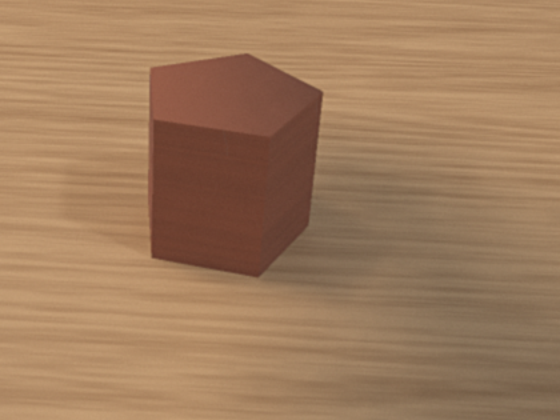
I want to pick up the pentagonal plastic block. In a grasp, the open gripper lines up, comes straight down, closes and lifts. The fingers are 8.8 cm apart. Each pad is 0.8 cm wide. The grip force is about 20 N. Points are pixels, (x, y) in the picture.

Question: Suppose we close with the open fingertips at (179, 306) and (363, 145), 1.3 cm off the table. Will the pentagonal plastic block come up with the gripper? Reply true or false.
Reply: true
